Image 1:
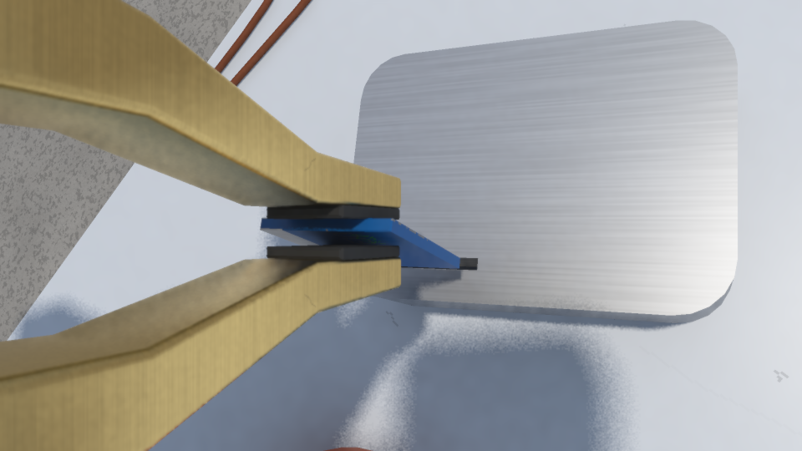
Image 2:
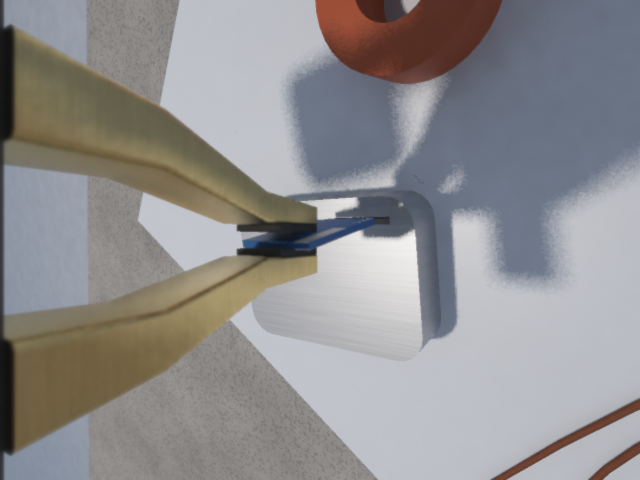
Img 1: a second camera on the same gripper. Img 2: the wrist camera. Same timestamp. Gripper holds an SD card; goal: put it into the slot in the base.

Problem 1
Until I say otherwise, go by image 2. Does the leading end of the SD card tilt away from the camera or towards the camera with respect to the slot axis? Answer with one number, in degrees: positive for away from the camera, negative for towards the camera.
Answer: -1
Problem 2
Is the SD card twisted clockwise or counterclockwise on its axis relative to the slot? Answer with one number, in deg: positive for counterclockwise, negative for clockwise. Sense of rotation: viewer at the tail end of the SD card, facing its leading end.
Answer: 0
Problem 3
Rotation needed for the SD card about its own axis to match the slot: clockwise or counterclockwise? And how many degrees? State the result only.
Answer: 0 degrees
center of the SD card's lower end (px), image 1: (403, 261)
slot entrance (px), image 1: (423, 262)
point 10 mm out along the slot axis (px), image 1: (404, 254)
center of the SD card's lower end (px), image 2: (341, 221)
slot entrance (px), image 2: (357, 221)
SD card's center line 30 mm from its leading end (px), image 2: (278, 243)
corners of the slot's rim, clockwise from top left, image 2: (328, 218), (389, 216), (390, 224), (328, 225)
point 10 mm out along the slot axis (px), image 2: (341, 226)
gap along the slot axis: 10 mm
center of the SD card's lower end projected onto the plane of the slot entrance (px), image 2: (357, 217)
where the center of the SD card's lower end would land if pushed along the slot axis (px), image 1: (422, 268)
